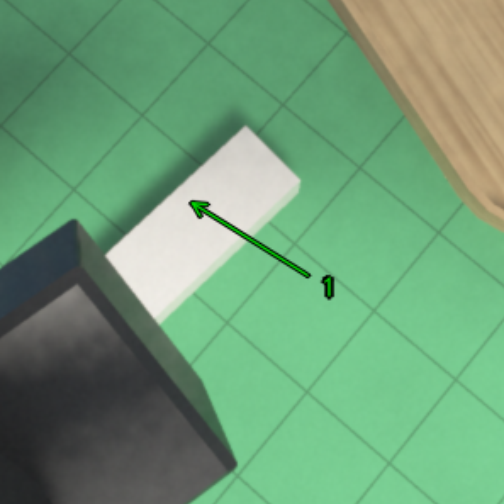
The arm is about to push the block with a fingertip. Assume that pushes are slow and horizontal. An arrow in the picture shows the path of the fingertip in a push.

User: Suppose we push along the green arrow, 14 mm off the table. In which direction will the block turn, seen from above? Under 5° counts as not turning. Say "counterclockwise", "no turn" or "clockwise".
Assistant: counterclockwise
